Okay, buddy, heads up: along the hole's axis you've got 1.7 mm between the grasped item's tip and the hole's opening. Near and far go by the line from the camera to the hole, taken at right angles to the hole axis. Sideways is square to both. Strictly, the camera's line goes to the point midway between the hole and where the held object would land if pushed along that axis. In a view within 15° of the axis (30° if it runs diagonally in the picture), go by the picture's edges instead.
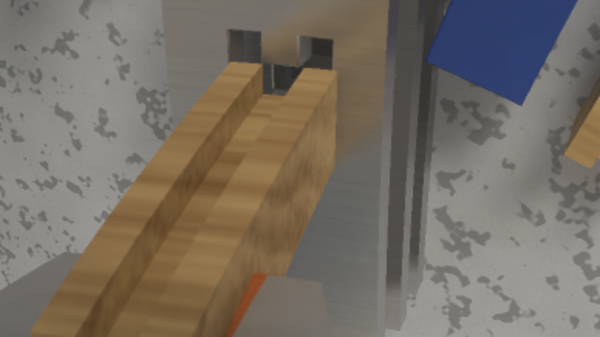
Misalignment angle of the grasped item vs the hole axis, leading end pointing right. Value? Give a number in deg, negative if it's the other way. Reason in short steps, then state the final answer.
Leading end at [283, 114]
50 mm back along its center line: [199, 253]
If it were straight, that would be at [167, 245]
The difference has a component of 29.2 px right
At about 5.81 px/mm, that's 29.2 / 5.81 = 5.0 mm
Its rear end leans asin(5.0 / 50) = 6° that way, so its leading end points left
So: -6
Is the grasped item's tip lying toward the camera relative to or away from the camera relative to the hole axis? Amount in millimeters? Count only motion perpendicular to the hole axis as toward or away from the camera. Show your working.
Leading end at [283, 114], hole at [279, 85]
Gap along the axis ≈ 1.7 mm
Pushed straight in, it lands at [286, 111]
Its miss has a component of 13.7 px away from the camera
Scale that way ≈ 3.91 px/mm
Offset = 13.7 / 3.91 = 3.5 mm
So: 3.5 mm away
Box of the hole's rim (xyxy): [228, 31, 332, 139]
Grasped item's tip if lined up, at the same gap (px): [276, 88]
